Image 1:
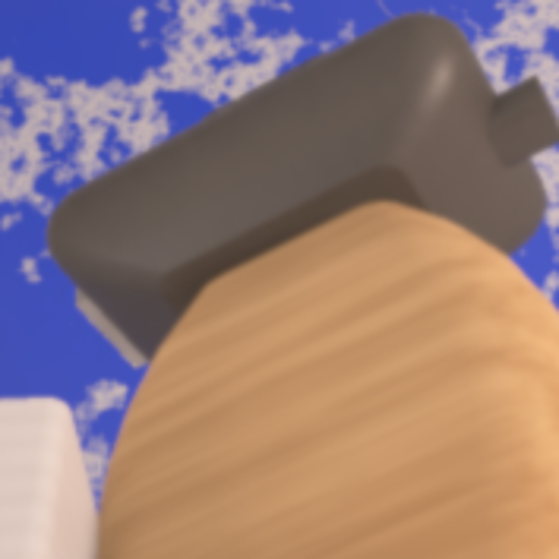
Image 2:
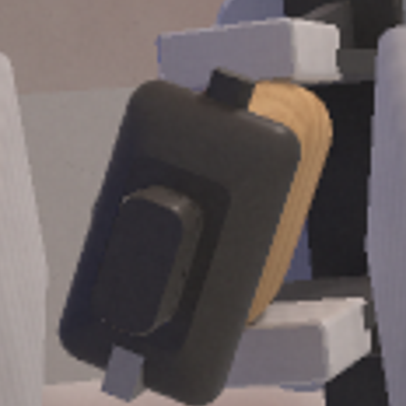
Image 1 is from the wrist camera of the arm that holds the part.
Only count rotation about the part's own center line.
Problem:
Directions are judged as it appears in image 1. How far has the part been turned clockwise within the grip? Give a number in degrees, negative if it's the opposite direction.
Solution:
-25.9

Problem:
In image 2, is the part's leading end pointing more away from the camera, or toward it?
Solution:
toward

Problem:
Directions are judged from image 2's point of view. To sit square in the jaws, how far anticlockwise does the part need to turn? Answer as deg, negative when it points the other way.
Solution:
25.9

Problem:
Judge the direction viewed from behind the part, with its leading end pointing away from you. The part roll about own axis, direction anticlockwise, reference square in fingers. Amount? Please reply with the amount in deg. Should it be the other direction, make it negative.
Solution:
25.9
